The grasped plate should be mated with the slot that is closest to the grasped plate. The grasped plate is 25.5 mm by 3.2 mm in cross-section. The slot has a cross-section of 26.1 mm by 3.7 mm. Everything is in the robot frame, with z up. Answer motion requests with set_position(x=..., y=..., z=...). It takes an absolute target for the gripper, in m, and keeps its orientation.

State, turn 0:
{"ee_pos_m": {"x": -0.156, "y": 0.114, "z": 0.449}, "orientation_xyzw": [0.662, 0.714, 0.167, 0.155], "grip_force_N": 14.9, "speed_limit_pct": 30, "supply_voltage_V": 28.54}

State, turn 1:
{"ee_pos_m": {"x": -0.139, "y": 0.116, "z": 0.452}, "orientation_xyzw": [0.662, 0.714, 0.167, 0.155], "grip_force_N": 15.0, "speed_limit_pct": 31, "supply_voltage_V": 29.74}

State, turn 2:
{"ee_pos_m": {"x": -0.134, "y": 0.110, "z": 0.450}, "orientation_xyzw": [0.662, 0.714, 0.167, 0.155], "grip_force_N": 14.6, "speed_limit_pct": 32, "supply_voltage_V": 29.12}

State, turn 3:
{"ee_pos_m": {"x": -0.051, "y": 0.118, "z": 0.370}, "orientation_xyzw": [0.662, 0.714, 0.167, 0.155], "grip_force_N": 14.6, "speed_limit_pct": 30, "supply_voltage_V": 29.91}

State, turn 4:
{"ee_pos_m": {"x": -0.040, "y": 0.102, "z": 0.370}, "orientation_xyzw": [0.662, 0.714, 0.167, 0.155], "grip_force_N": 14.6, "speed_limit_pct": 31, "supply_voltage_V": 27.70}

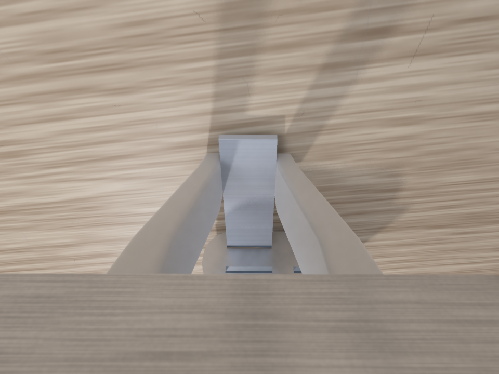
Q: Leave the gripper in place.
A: set_position(x=-0.040, y=0.102, z=0.370)
